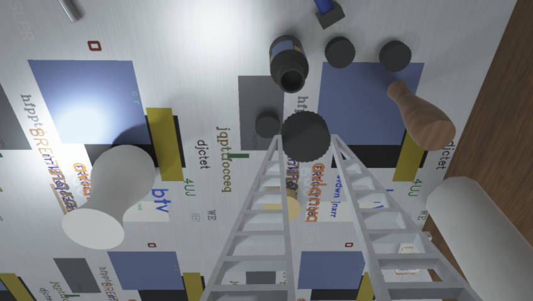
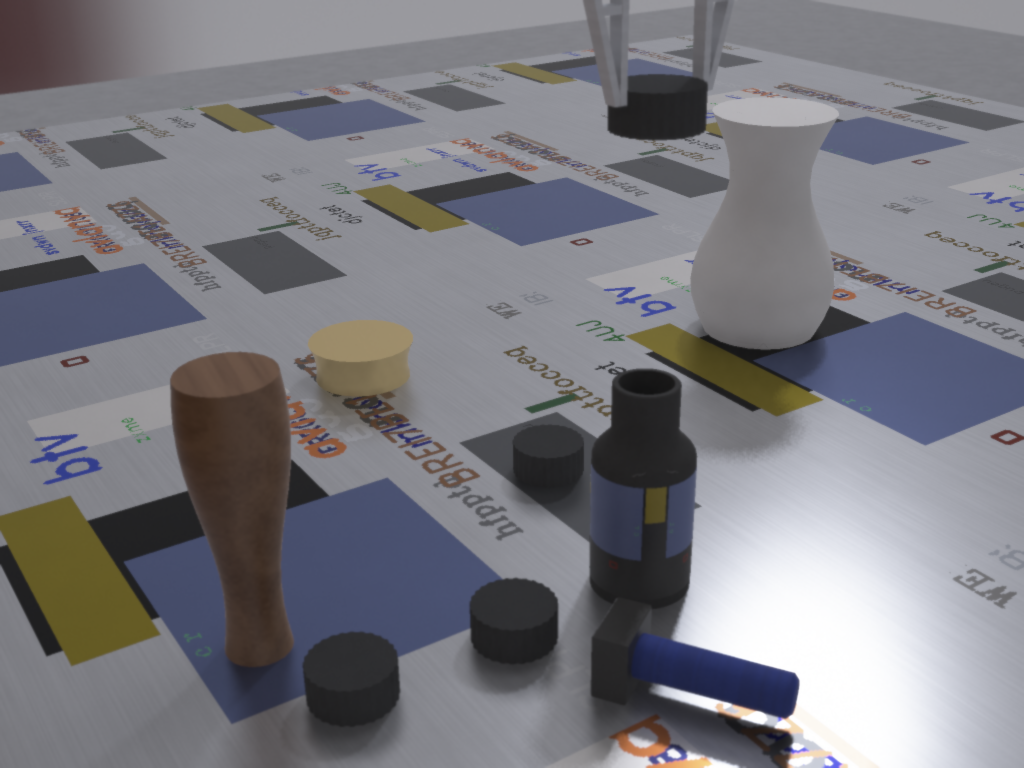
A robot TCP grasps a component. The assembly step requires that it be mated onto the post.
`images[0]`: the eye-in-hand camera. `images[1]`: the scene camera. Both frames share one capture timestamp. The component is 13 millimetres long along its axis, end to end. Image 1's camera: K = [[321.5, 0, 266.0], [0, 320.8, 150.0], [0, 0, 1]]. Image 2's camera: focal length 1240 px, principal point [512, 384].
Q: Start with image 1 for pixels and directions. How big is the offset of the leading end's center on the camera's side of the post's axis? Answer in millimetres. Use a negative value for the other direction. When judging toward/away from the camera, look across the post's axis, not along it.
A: +1
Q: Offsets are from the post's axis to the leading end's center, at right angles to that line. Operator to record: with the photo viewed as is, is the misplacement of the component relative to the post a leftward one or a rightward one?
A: Rightward
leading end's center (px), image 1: [303, 131]
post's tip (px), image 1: [291, 81]
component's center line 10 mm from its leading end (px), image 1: [305, 140]
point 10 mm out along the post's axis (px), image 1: [292, 86]
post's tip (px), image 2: [646, 382]
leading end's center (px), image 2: [656, 129]
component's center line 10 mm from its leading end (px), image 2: [657, 94]
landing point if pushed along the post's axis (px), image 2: [646, 384]
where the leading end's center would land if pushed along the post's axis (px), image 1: [293, 79]
